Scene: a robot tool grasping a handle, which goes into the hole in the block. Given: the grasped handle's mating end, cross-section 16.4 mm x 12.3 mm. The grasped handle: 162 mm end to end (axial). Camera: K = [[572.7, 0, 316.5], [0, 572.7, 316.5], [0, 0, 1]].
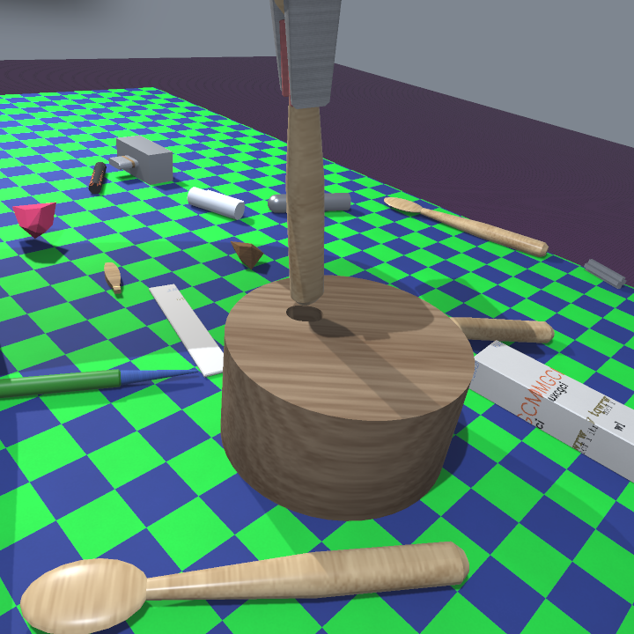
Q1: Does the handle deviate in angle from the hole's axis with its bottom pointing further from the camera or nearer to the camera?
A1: Further
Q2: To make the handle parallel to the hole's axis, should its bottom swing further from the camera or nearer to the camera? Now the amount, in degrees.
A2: 8 degrees nearer
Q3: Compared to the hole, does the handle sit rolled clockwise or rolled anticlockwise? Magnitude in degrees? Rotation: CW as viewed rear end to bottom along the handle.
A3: 30 degrees anticlockwise
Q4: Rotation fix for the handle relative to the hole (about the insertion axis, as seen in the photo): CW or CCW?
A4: CW
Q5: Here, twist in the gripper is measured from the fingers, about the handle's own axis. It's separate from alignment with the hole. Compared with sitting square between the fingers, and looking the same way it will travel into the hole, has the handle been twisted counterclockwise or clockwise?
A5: counterclockwise
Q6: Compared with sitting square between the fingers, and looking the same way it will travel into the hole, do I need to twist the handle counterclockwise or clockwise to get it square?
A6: clockwise
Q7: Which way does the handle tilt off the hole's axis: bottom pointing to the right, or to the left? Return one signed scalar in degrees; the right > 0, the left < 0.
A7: 7
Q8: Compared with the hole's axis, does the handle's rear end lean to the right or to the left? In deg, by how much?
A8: 7 degrees left
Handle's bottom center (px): [307, 299]
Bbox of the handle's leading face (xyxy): [297, 294, 317, 305]
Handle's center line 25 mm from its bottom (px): [306, 255]
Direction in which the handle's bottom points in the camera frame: [0.00, 0.77, 0.64]
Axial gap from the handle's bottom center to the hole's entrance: 0.0063 m
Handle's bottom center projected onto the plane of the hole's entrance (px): [305, 311]
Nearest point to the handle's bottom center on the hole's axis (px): [306, 302]
